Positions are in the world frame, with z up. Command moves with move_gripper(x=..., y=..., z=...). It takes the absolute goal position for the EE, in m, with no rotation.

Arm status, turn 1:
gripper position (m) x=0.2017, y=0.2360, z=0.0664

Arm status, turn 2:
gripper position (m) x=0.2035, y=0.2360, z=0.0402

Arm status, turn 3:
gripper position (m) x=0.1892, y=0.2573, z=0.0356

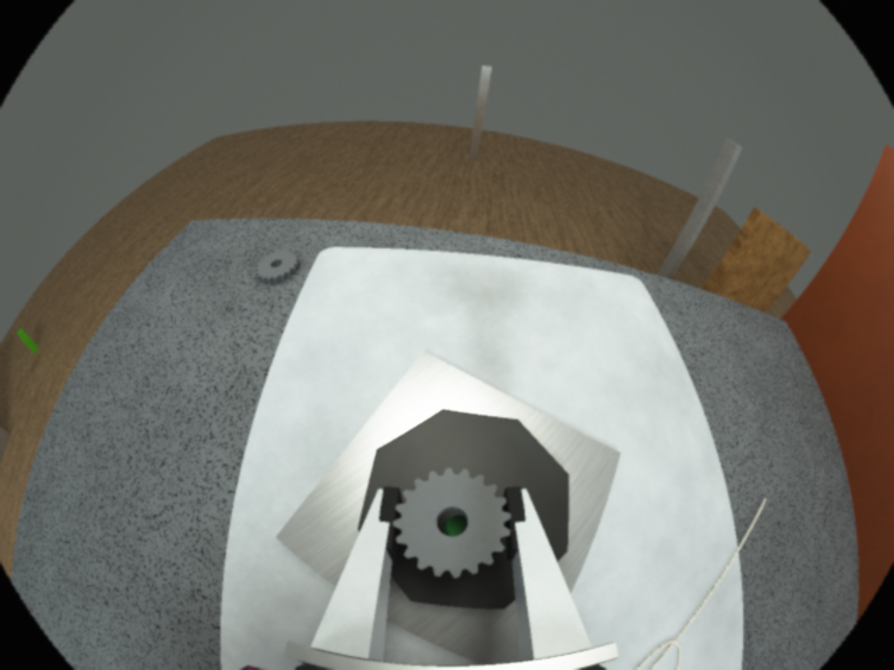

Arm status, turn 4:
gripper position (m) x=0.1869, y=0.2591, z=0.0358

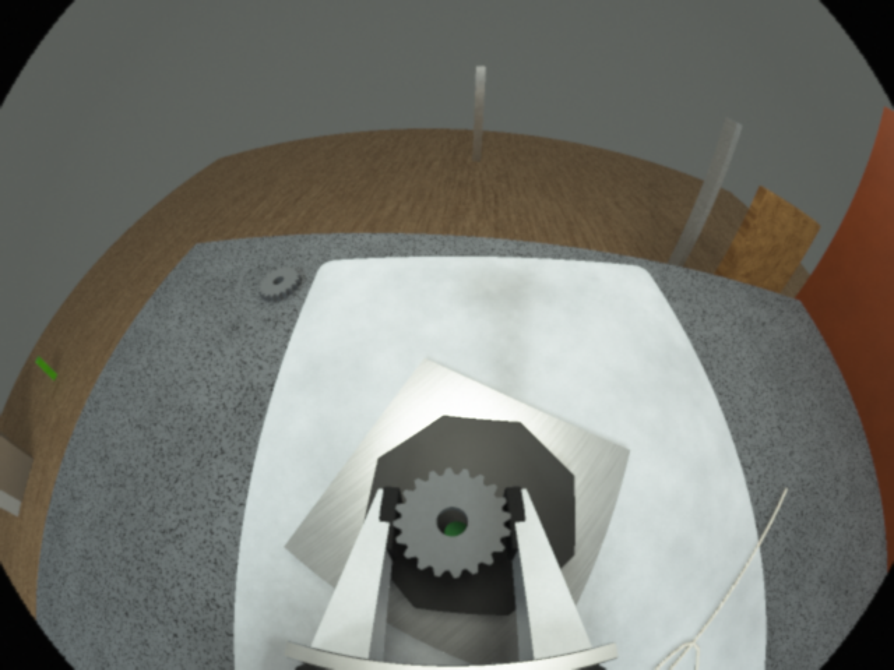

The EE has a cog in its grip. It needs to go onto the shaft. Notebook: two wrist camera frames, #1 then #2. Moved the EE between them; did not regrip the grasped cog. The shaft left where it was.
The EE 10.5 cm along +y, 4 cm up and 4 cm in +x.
move_gripper(x=0.2269, y=0.3641, z=0.0758)
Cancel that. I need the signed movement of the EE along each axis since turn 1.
x=-0.0148, y=0.0231, z=-0.0306
